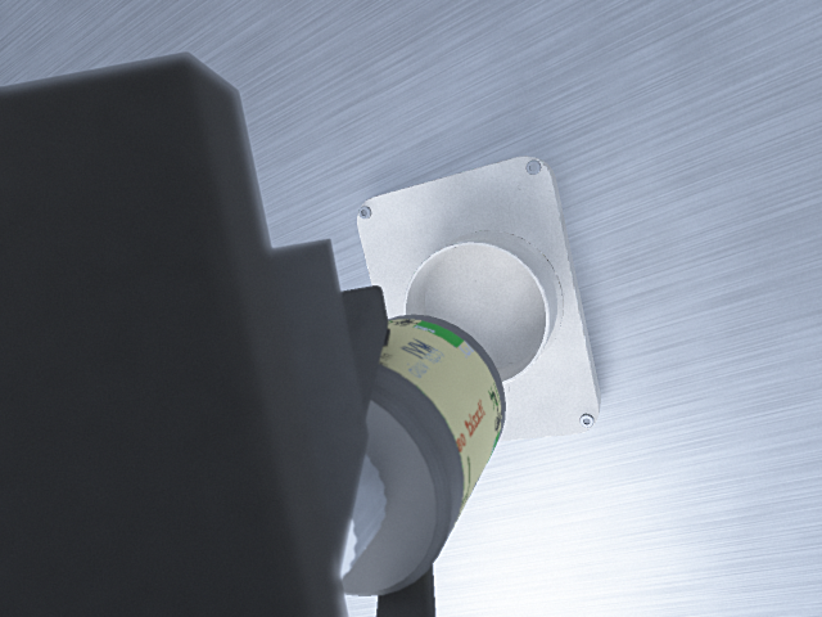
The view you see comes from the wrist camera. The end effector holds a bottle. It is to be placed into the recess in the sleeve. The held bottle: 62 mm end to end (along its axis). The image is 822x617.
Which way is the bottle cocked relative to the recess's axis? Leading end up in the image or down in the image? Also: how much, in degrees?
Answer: 0 degrees

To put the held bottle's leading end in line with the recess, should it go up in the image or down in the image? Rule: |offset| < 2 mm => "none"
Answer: up

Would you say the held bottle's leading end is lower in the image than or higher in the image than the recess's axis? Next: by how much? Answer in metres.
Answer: 0.0068 m lower
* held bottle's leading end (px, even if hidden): [422, 396]
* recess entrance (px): [472, 316]
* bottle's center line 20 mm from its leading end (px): [393, 426]
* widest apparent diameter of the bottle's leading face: 156 px
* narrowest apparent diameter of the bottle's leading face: 138 px
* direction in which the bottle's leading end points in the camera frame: [0.34, -0.19, 0.92]
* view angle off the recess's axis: 19 degrees
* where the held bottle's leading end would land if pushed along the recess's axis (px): [482, 336]
